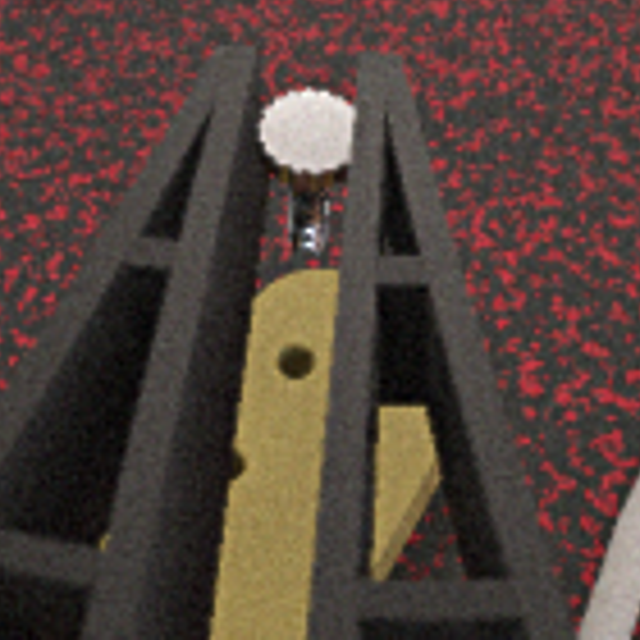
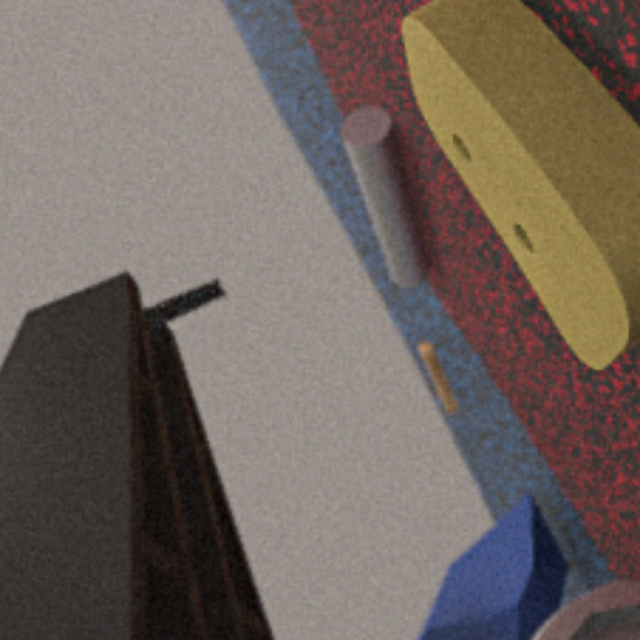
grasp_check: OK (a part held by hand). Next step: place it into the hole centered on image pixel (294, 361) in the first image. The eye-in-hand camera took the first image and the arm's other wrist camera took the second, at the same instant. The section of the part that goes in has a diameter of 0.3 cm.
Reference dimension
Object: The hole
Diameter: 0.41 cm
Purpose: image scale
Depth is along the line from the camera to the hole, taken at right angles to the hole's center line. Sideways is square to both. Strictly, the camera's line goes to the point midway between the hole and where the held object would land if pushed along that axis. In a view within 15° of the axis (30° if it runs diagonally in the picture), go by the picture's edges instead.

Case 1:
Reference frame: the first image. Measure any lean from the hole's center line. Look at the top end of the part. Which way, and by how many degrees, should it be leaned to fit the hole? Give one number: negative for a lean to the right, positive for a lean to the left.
+4°
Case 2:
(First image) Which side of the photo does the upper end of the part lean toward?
The right.
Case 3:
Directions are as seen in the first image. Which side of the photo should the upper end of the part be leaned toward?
The left.
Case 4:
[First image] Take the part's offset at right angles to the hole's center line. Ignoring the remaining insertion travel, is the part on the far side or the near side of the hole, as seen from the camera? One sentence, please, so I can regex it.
It is on the near side.
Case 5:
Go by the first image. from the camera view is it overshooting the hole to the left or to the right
to the right
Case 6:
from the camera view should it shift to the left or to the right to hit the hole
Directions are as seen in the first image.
to the left
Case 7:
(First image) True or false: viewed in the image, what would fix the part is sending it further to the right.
False
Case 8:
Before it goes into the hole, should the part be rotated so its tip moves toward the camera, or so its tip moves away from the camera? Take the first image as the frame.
It should be rotated so its tip moves toward the camera.
